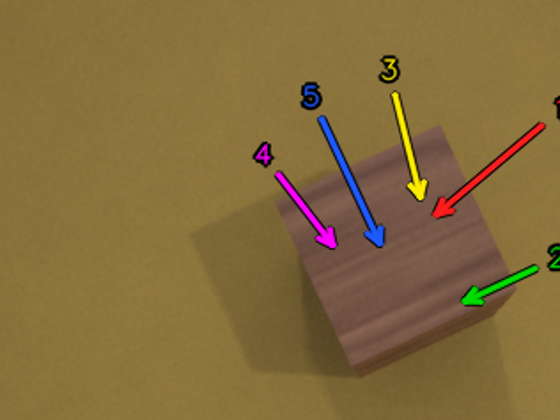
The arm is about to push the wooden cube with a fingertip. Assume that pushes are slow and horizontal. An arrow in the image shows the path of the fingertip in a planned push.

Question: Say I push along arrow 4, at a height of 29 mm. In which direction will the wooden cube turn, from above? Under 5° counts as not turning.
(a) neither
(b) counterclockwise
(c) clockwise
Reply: b
